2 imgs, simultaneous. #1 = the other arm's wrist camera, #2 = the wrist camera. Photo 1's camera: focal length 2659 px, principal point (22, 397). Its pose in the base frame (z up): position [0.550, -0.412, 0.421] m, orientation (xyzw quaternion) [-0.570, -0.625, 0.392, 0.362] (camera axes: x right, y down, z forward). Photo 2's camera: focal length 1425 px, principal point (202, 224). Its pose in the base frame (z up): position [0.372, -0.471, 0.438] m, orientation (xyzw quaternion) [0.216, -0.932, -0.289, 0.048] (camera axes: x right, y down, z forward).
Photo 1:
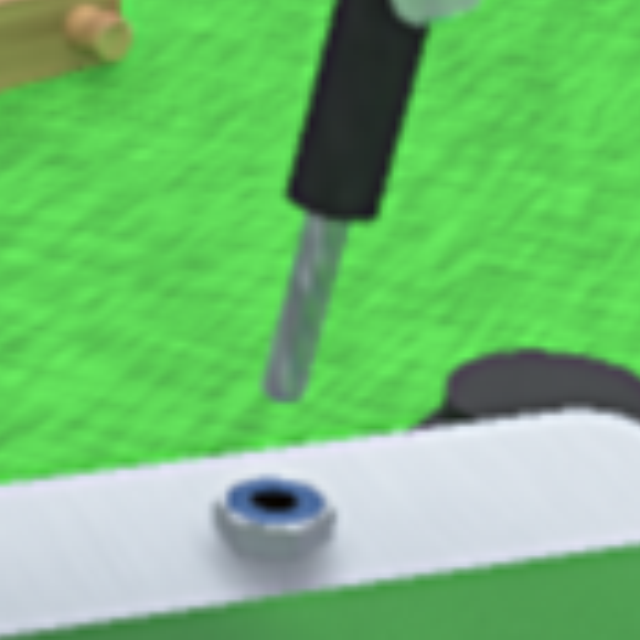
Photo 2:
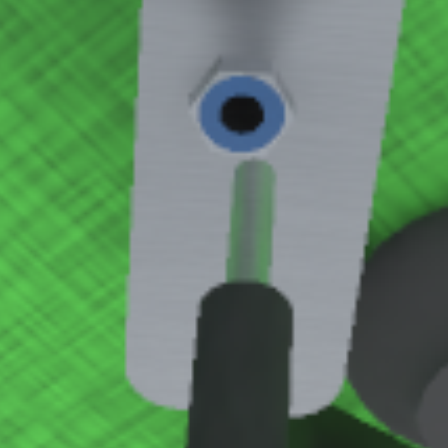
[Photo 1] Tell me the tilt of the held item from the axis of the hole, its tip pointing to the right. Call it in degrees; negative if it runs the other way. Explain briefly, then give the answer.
Tip at (280, 396)
30 mm back along its center line: (367, 70)
If it were straight, that would be at (298, 66)
The difference has a component of 69.1 px to the right
At about 12.21 px/mm, that's 69.1 / 12.21 = 5.7 mm
Its tail end leans asin(5.7 / 30) = 11° that way, so its tip points to the left
=> -11

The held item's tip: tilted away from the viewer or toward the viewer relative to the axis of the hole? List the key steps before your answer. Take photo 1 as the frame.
If it were straight, the held item would be seen about 65° from end-on
It's seen about 68° from end-on
Its tail end leans 68 - 65 = 3° away from the viewer, so its tip points toward the viewer
=> Toward

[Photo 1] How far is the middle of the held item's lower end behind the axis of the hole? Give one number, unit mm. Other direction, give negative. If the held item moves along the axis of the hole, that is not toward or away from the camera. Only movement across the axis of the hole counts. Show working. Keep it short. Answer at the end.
Photo 1: tip at (280, 396), hole at (274, 501)
Photo 2: tip at (255, 170), hole at (241, 114)
Let g be the gap along the axis, d the offset away from photo 1's camera, and s the offset to the right in photo 1
s ≈ 0.0 mm
In photo 1 it looks 9.1 mm out along the axis: 0.89 g + 0.46 d = 9.1
In photo 2 it looks 1.4 mm across the axis (right is positive): 0.9 d - 0.45 s = 1.4
Solving: g = 9.4 mm, d = 1.6 mm
=> 1.6
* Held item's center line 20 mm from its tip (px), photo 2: (244, 330)
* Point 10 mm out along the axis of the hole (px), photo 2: (240, 167)
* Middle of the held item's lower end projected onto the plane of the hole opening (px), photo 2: (255, 120)
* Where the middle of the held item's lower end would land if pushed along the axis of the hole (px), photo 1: (275, 493)
